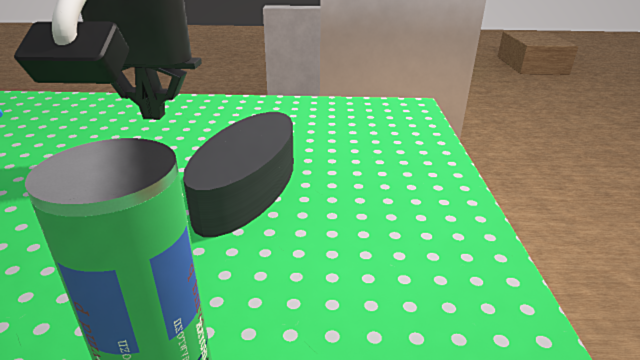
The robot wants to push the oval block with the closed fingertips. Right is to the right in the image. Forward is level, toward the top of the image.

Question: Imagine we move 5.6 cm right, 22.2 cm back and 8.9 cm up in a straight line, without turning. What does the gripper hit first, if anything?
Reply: Nothing
